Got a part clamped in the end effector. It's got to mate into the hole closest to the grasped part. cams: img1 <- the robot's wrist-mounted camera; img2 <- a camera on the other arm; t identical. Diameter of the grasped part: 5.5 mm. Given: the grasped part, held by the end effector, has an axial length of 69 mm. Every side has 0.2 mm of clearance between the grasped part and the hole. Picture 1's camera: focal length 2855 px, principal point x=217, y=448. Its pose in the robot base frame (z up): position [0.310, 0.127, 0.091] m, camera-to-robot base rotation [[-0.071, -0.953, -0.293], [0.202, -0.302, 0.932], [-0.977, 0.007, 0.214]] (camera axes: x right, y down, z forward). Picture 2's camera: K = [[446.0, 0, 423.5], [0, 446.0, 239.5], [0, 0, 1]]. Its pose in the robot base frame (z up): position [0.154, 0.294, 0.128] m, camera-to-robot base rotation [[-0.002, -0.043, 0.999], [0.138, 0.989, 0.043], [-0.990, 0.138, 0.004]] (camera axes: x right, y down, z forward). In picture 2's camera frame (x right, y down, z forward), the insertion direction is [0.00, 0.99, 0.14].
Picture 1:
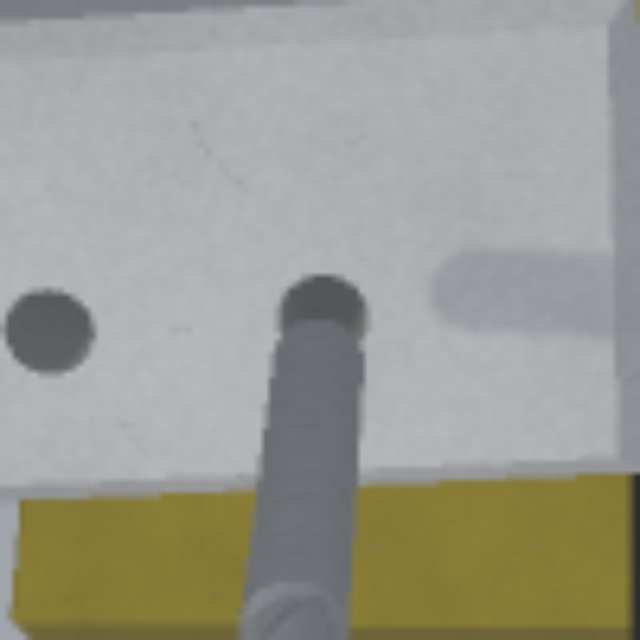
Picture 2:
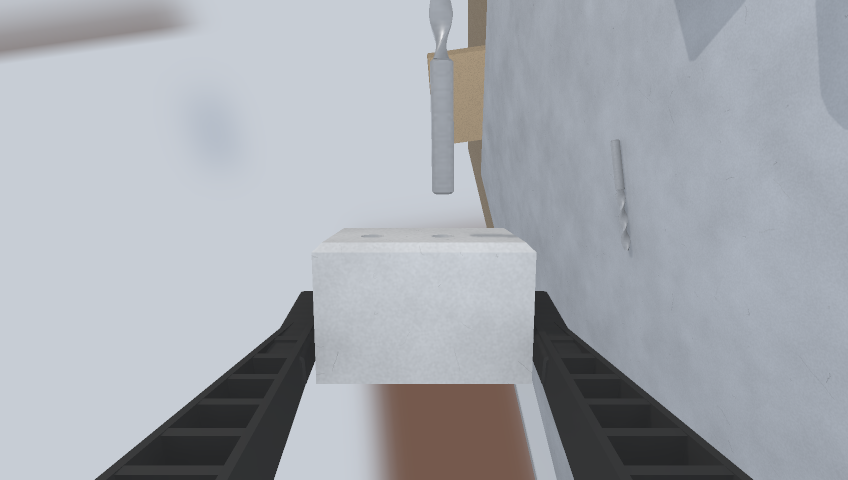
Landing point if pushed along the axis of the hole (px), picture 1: x=323, y=296
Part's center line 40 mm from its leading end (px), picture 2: x=441, y=18
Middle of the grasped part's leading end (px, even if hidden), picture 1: x=319, y=356
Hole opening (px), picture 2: x=442, y=236
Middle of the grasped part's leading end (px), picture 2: x=443, y=193
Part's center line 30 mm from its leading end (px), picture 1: x=294, y=621
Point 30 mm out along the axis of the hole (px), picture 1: x=309, y=513
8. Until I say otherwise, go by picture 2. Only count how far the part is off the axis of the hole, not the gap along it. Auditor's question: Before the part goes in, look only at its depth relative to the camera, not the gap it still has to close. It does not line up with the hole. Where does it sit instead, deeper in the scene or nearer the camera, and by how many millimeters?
Deeper in the scene, 1 mm
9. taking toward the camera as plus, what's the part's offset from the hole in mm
-1 mm
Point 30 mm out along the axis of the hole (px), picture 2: x=443, y=111
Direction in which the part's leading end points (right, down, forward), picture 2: [0.02, 0.97, 0.23]
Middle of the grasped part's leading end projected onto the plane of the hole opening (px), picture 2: x=442, y=235
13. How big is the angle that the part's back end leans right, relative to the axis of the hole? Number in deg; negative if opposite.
-1
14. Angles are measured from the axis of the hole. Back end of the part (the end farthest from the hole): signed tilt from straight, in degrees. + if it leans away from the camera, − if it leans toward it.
-5°
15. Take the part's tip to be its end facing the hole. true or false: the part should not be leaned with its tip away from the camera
true
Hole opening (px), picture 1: x=323, y=318
